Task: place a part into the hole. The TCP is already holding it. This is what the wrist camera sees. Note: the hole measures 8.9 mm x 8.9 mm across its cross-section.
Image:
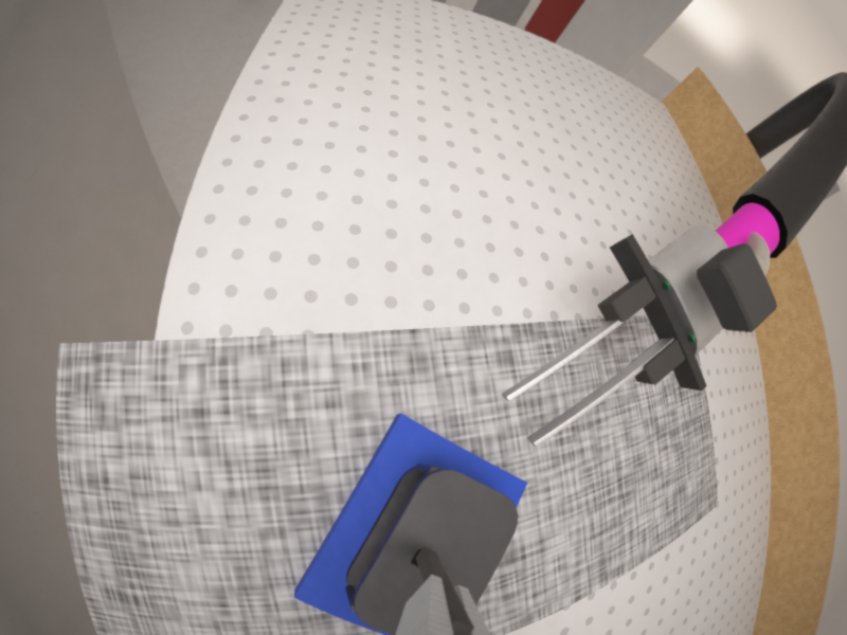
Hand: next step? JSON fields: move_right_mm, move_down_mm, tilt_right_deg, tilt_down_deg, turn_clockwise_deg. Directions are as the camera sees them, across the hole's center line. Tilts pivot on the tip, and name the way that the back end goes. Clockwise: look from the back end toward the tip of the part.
{"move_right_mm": -1.5, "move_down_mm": 2.5, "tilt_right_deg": 9, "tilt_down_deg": -5, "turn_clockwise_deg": 0}
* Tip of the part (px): [426, 555]
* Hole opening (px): [422, 559]
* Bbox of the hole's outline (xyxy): [409, 548, 434, 569]
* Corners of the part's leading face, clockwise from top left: [423, 546], [437, 552], [429, 564], [415, 558]
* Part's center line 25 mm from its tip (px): [435, 578]
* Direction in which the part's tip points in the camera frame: [-0.14, 0.23, 0.96]
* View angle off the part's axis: 26°
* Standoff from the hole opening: 1.9 mm
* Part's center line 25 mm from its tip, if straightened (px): [444, 572]
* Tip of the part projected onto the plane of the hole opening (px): [425, 554]
